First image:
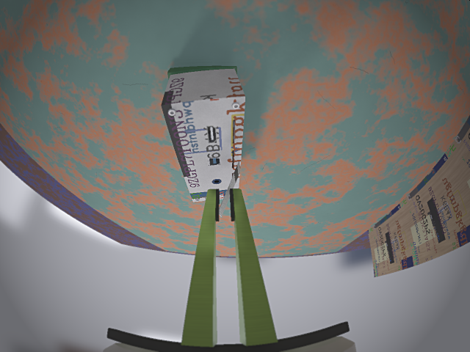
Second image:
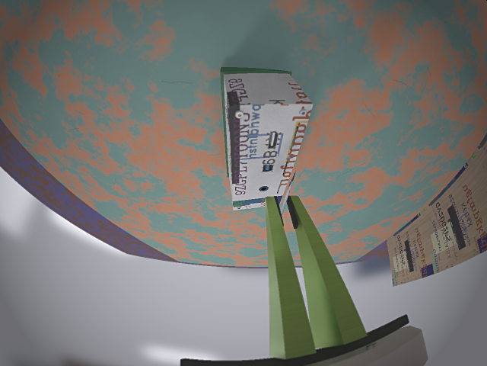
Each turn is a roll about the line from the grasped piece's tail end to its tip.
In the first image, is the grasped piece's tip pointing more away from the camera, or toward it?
away

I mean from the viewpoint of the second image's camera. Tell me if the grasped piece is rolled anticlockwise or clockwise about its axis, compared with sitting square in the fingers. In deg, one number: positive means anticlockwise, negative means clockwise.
7

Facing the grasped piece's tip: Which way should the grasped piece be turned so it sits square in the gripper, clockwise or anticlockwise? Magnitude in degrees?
anticlockwise, 7 degrees
